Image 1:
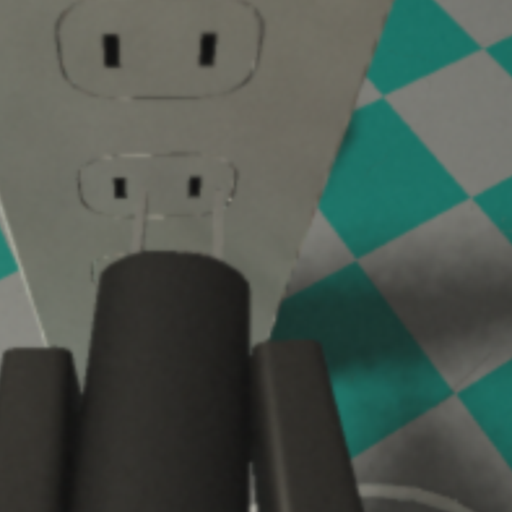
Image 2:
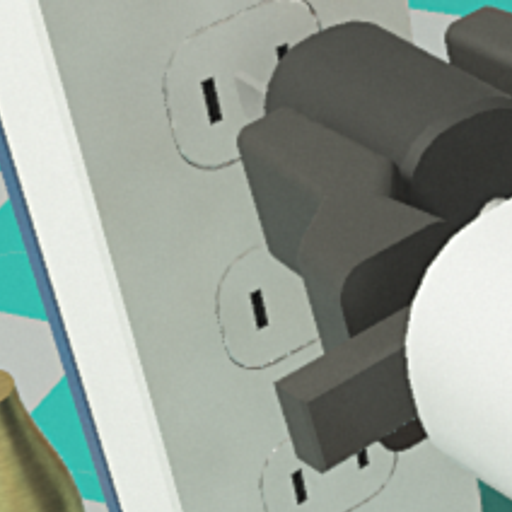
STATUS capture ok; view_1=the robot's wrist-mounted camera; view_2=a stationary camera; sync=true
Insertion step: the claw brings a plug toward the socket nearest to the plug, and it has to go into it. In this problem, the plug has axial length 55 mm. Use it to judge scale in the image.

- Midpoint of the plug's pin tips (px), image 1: (181, 197)
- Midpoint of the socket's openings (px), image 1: (157, 187)
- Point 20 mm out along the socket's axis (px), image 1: (159, 299)
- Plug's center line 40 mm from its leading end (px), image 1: (164, 437)
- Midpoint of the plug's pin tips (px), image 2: (280, 75)
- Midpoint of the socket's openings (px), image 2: (249, 83)
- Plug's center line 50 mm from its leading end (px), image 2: (465, 186)
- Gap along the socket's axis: 2.4 mm
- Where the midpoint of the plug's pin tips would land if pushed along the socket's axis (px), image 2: (271, 69)
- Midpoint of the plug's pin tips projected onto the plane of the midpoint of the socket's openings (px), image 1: (180, 185)
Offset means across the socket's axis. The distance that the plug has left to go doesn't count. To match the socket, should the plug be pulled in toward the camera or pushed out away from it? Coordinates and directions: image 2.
Pulled in
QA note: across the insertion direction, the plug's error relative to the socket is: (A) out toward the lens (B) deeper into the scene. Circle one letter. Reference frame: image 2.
B
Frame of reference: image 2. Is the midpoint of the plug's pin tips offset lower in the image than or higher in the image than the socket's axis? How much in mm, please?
Higher, 3.4 mm
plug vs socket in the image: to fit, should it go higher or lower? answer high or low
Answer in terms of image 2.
low
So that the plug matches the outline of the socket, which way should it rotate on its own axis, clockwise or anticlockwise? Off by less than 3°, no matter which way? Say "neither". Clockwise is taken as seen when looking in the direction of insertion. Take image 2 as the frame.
neither
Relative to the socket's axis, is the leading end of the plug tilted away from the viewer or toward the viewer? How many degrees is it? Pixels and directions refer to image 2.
Away, 9.0°
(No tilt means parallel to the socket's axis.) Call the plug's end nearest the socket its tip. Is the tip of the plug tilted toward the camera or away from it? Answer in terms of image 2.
away
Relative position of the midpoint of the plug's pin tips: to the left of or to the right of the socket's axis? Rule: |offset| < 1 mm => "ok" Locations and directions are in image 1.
Right
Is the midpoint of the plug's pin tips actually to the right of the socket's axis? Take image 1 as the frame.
Yes
